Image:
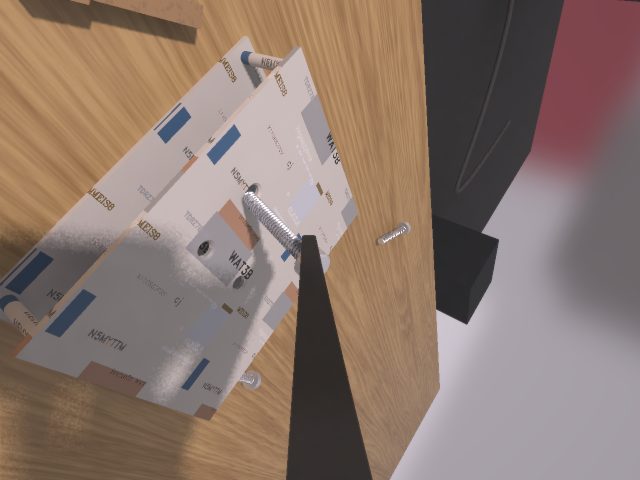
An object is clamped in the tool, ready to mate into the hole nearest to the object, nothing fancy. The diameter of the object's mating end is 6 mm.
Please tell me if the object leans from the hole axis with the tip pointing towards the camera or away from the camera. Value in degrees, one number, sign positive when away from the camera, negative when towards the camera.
6

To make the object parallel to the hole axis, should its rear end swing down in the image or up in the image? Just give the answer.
Up

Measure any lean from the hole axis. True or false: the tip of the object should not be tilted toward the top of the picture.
True

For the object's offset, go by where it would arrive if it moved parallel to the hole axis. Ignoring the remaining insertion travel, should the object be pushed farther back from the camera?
Yes.

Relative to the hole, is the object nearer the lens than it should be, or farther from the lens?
Nearer

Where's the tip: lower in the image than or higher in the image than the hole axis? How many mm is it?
Lower, 2.5 mm

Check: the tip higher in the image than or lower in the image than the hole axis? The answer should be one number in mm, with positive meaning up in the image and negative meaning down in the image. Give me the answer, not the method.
-2.5

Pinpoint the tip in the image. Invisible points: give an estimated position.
(248, 197)

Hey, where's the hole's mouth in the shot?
(254, 193)

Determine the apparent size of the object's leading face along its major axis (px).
15 px

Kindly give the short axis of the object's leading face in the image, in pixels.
11 px

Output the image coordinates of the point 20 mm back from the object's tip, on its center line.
(276, 227)

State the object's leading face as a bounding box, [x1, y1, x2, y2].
[241, 191, 254, 204]

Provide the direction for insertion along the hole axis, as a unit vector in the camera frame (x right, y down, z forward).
[-0.78, -0.38, 0.50]

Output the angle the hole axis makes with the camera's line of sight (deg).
49°

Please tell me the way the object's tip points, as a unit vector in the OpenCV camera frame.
[-0.60, -0.58, 0.56]

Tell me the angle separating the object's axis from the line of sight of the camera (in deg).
45°

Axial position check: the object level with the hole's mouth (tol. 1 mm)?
Yes

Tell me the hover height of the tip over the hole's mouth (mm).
0.9 mm

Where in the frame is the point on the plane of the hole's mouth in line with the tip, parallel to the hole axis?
(246, 196)

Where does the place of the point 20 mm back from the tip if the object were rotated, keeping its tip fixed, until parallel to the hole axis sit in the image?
(287, 215)
